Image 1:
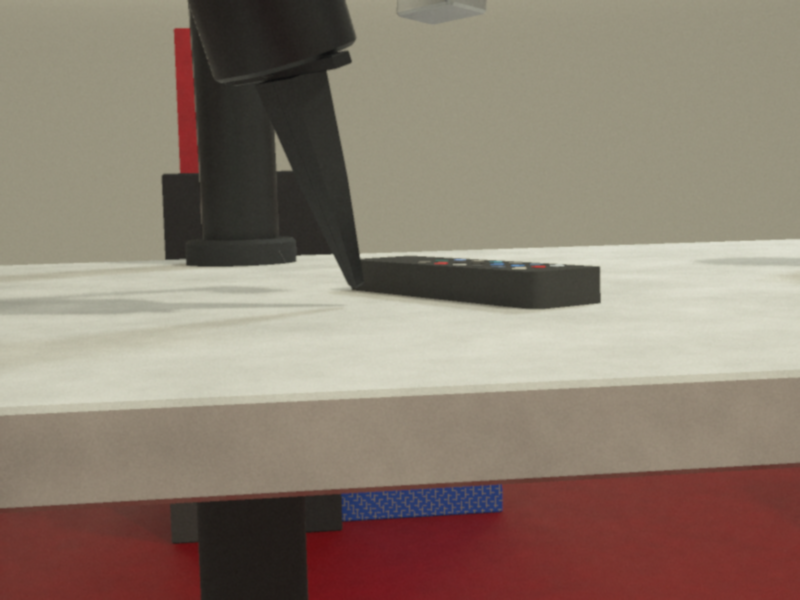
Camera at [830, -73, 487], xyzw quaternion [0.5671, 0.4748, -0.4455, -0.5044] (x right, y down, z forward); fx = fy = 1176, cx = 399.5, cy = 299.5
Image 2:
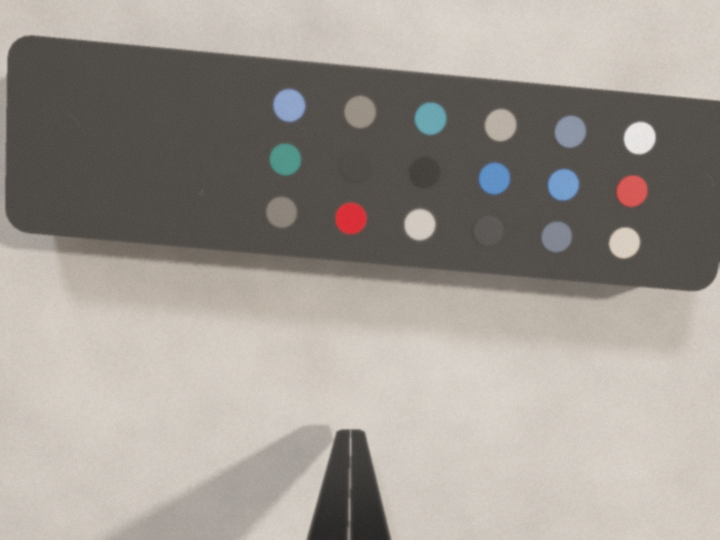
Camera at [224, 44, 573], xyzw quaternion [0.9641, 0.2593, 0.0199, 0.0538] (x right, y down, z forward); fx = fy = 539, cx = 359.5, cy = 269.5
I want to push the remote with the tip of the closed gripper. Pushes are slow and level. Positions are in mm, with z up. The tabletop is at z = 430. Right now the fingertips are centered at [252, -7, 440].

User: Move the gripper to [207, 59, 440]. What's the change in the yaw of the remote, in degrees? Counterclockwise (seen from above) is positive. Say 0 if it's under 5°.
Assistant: -21

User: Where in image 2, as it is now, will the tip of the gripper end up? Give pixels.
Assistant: [326, 120]

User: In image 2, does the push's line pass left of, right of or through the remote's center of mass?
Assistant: Left of it

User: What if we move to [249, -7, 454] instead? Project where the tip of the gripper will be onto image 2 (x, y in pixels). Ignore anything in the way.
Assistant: [341, 454]
